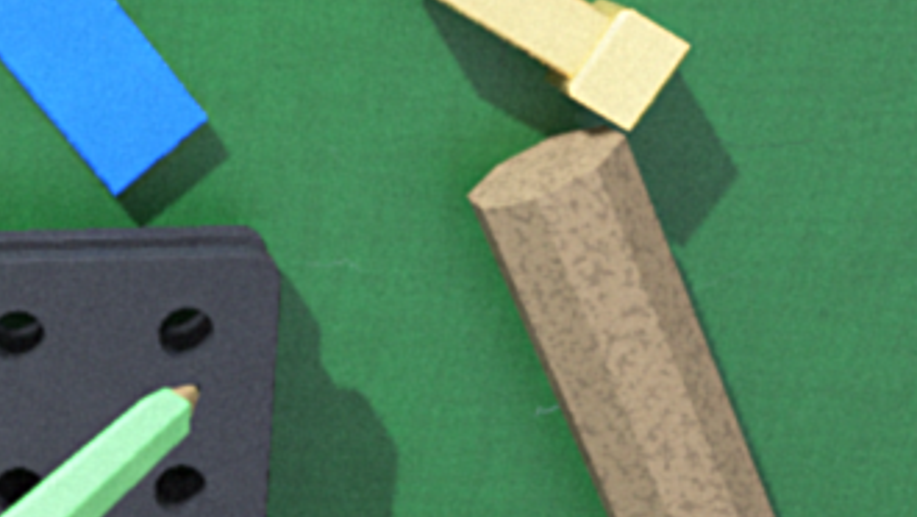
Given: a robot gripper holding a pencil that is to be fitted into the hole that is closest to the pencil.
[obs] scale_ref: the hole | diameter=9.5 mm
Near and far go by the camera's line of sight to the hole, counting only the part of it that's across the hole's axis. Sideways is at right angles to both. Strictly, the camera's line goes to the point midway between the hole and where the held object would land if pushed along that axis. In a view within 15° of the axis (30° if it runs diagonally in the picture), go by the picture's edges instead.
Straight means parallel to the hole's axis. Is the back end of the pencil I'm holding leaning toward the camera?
Yes.
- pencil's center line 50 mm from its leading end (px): (103, 471)
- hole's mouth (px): (186, 334)

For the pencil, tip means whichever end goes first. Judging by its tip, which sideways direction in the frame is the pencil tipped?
Right

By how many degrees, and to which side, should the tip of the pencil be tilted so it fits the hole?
17° to the left
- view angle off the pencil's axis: 19°
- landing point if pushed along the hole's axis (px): (182, 337)
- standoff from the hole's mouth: 25.2 mm
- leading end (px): (198, 386)
